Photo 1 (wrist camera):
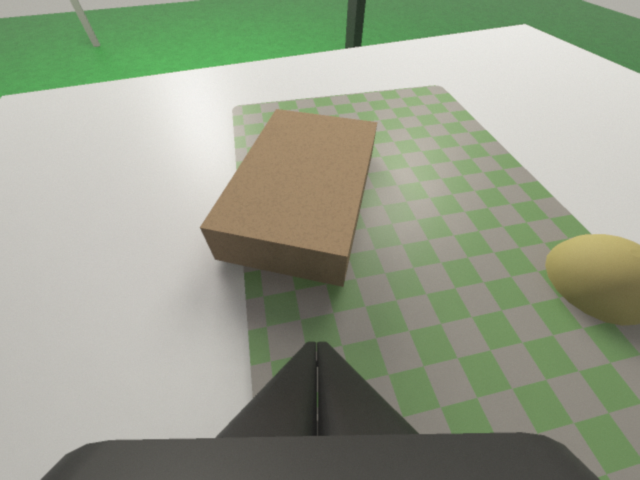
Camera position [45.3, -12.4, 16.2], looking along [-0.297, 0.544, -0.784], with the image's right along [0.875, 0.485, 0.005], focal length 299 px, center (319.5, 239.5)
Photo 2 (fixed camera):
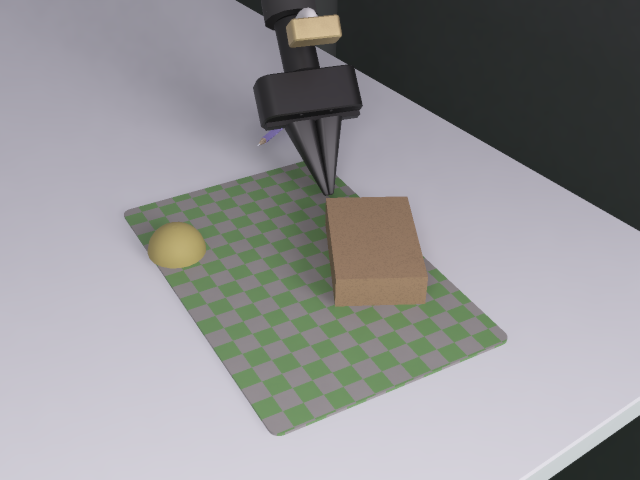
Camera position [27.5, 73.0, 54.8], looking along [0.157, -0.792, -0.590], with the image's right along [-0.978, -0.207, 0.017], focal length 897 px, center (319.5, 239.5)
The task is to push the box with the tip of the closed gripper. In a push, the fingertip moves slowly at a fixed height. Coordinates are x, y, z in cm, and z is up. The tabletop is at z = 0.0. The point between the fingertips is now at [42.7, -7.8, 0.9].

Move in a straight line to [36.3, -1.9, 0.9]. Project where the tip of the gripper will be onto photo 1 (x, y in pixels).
[277, 223]

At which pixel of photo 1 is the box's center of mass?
[304, 183]

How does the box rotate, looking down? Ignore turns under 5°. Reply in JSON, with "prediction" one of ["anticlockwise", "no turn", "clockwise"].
{"prediction": "clockwise"}
